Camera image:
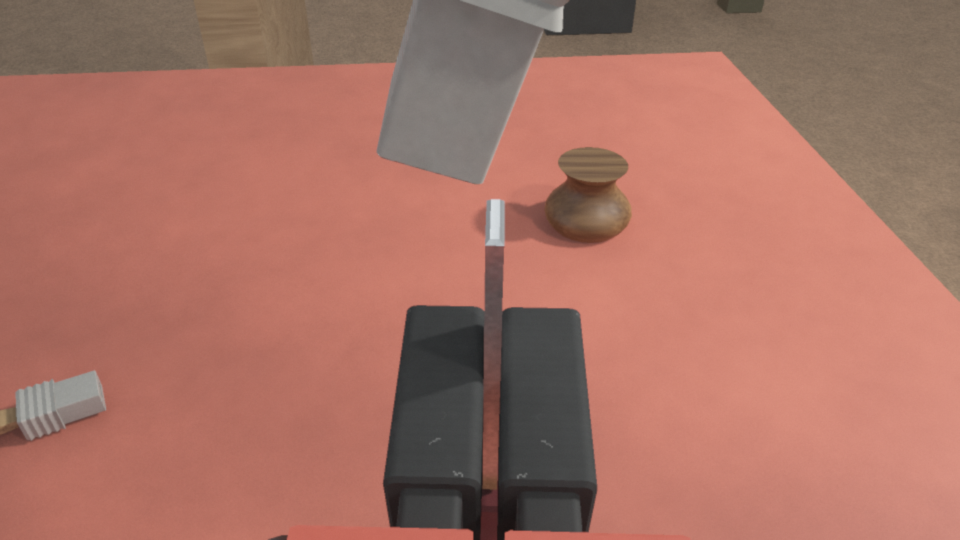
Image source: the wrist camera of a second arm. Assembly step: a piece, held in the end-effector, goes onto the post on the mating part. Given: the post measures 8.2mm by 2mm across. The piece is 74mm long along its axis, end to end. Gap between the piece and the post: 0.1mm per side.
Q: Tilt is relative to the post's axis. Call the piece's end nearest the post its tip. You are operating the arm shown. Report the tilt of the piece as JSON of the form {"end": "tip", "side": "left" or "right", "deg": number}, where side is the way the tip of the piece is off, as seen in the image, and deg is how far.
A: {"end": "tip", "side": "left", "deg": 18}
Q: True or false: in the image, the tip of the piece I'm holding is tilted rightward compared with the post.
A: False
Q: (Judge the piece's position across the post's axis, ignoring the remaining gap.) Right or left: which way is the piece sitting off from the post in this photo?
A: left
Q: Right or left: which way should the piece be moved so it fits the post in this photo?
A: right
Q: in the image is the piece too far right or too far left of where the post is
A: too far left
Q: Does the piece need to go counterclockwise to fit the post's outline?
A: No
